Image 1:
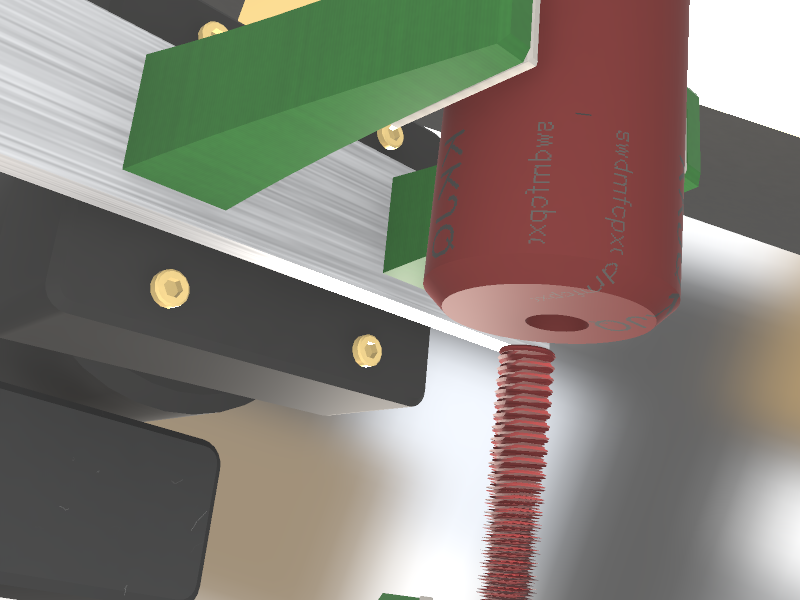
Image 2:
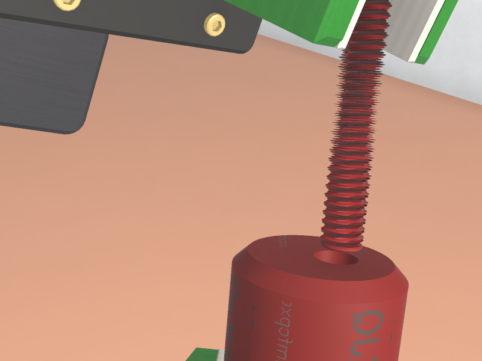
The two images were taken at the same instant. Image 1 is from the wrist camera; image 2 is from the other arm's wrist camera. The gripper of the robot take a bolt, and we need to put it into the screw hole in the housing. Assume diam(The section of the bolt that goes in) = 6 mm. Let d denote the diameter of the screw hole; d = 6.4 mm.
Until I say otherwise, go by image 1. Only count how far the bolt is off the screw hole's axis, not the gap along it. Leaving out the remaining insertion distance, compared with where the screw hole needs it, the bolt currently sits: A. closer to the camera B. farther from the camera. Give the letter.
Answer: B
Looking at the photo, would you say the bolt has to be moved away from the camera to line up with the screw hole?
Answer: No
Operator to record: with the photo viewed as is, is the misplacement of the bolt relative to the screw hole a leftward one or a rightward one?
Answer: Leftward
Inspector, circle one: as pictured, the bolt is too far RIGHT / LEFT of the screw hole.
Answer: Left
